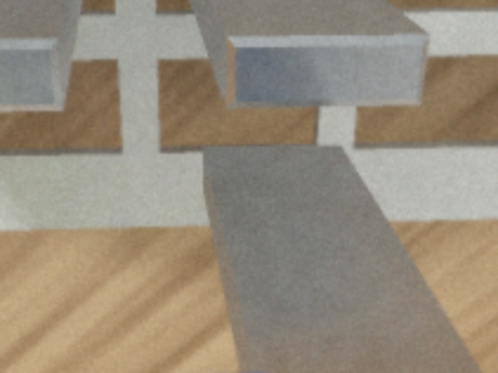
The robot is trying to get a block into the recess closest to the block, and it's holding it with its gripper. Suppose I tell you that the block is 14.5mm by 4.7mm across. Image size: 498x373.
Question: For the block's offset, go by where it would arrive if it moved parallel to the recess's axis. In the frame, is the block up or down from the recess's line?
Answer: It's up from the line in the frame.
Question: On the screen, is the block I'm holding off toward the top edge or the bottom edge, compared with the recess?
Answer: top
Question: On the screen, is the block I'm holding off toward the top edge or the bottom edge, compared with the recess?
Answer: top
